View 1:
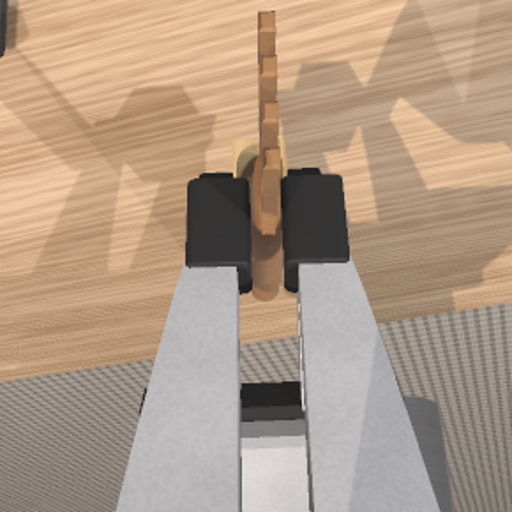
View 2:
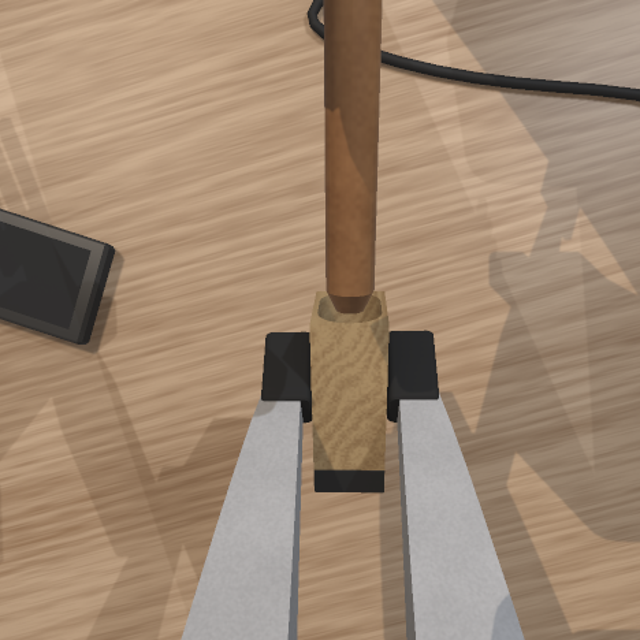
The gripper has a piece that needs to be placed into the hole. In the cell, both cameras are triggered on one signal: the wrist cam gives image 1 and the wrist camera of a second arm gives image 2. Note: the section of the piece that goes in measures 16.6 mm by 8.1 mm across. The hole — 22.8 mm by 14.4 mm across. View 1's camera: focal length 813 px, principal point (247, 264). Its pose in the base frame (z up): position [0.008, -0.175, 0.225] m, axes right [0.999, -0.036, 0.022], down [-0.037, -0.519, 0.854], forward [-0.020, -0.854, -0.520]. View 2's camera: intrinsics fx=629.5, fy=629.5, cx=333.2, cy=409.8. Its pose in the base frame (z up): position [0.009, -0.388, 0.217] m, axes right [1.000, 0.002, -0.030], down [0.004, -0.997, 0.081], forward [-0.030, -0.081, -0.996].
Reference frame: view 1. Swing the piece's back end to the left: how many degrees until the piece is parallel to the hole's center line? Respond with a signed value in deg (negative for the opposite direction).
0
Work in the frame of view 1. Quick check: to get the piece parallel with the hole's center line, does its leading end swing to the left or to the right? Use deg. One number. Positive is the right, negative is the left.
0
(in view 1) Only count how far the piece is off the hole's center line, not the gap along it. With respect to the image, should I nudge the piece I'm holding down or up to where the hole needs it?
up
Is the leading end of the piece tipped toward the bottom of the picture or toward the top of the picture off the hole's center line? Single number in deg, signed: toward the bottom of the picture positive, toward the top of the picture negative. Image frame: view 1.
0
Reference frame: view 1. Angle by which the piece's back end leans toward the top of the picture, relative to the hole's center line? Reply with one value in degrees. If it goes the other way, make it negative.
0
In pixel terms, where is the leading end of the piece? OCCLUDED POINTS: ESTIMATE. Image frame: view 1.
(264, 274)
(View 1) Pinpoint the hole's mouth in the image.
(260, 178)
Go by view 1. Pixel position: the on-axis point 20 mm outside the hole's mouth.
(259, 160)
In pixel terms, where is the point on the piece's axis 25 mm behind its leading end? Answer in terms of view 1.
(264, 261)
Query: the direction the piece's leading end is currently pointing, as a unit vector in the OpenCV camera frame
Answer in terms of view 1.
[0.02, 0.15, 0.99]
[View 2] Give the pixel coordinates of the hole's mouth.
(349, 306)
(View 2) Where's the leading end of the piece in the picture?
(350, 305)
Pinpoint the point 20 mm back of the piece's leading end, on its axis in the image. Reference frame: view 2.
(351, 186)
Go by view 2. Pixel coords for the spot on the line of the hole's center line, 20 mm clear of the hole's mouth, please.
(350, 216)
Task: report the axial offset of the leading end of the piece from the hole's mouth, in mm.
10 mm
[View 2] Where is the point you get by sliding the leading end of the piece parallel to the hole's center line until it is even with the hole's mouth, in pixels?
(350, 359)
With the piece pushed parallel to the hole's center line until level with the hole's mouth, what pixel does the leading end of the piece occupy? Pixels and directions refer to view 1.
(264, 279)
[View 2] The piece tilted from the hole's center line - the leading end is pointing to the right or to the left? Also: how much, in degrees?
0°
